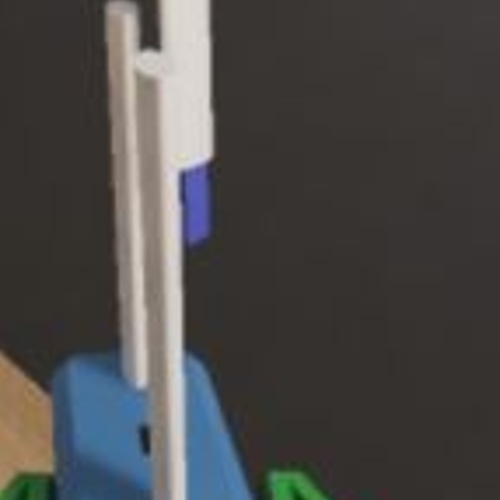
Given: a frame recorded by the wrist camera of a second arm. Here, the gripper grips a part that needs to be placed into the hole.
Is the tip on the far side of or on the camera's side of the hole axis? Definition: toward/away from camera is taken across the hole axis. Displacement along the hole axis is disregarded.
Far side
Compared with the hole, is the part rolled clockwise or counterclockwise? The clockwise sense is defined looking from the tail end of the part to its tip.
Clockwise
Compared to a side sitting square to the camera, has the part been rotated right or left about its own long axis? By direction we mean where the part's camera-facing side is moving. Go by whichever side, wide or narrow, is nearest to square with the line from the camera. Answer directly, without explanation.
Left
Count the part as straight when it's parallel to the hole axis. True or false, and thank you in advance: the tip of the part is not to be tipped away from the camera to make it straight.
False
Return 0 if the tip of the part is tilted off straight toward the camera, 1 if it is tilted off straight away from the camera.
0
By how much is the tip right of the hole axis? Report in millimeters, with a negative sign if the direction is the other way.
6
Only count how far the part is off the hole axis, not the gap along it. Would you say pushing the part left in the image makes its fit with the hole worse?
No
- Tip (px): x=193, y=239
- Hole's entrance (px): x=150, y=438
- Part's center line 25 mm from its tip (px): x=185, y=38
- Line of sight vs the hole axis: 57°
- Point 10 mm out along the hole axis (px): x=147, y=357
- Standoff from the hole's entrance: 20 mm
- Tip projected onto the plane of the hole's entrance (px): x=198, y=393
